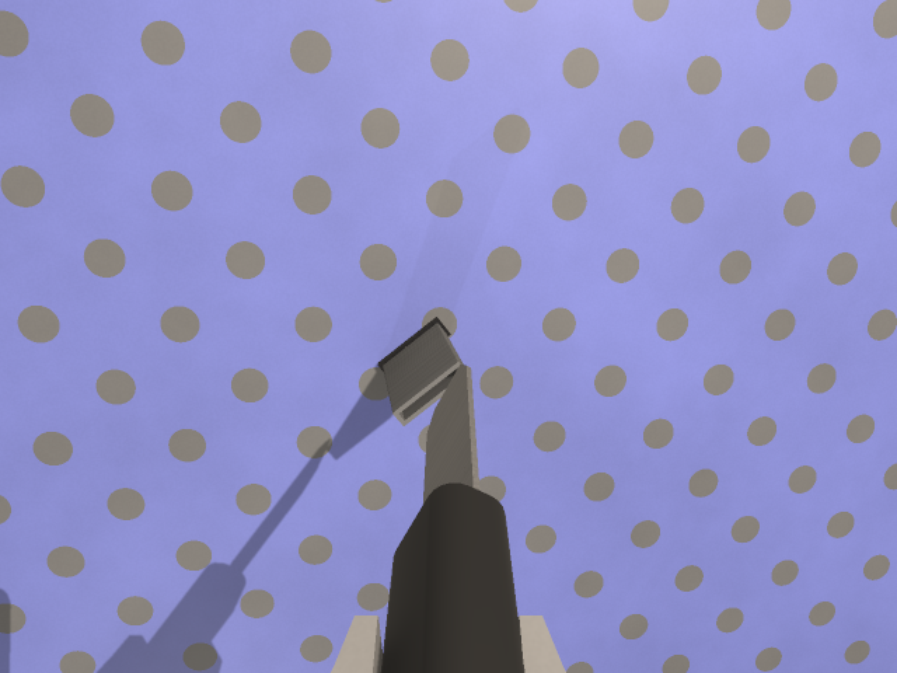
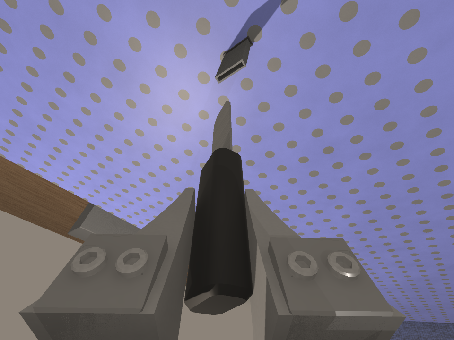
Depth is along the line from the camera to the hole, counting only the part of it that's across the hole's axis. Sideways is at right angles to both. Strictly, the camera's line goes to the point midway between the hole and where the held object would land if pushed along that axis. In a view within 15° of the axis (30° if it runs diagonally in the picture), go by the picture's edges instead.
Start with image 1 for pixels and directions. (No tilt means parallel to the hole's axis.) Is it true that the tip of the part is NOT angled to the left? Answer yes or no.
yes

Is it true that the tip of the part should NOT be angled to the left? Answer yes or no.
no

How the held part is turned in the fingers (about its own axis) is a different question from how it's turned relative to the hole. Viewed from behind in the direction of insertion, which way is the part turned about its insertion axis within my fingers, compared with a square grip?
Clockwise

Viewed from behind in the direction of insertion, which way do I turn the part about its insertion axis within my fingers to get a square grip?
Anticlockwise

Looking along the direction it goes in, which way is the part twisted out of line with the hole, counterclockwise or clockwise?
It's twisted 25.6° counterclockwise out of line.

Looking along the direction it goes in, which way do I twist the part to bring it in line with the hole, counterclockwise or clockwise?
Twist it 25.6° clockwise.

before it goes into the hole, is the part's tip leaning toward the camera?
yes

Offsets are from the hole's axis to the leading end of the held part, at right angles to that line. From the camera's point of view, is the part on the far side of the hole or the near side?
The near side

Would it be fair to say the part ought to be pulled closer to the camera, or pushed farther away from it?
pushed

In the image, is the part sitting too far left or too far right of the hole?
Right
